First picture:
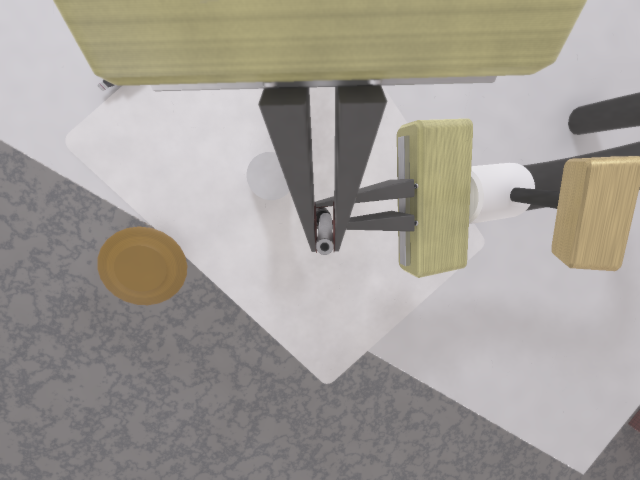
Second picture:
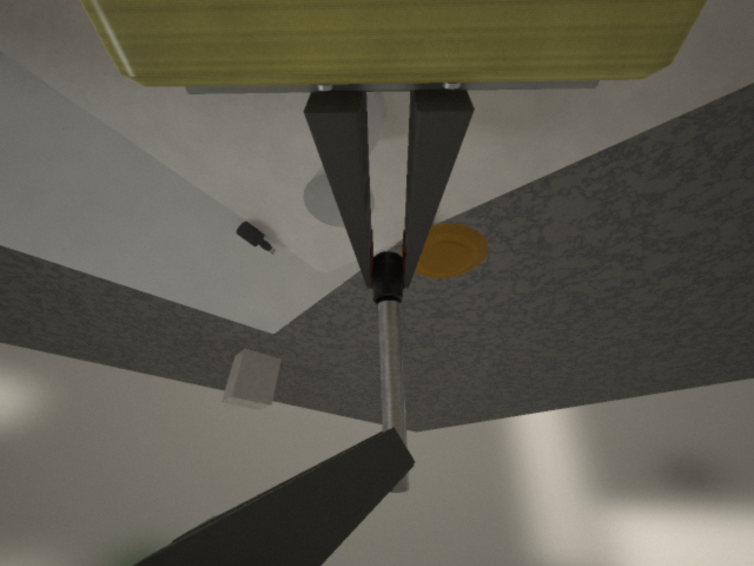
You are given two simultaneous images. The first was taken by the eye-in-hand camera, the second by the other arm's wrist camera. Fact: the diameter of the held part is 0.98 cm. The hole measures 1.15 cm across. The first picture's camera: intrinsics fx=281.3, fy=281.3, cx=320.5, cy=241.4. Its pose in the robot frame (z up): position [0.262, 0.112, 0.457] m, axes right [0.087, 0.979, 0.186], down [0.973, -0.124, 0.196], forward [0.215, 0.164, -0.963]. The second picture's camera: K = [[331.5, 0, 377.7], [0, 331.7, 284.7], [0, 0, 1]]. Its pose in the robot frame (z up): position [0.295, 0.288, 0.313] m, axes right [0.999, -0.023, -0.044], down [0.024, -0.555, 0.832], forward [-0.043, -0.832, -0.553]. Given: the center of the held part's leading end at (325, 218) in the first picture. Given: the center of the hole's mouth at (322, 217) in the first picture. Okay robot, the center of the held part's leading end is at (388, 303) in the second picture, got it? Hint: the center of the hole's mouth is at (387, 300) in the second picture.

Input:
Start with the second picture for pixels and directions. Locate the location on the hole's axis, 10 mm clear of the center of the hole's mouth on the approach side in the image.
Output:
(387, 320)
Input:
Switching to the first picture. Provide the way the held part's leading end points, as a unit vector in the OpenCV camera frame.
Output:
[0.02, -0.29, 0.96]
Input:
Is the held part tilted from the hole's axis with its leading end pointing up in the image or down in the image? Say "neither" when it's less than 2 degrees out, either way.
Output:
up
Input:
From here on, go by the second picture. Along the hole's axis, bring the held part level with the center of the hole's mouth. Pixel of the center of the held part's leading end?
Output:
(388, 298)
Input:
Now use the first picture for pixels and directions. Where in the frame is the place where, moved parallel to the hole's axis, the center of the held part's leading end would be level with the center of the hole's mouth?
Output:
(325, 218)
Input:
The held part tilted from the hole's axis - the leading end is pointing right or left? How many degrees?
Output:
right, 5 degrees
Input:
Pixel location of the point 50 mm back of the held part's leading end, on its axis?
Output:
(325, 235)
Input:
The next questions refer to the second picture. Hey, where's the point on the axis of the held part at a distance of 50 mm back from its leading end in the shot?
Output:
(394, 419)
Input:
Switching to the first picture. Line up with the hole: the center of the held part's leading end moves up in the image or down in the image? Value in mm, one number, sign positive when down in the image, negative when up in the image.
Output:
-0.3
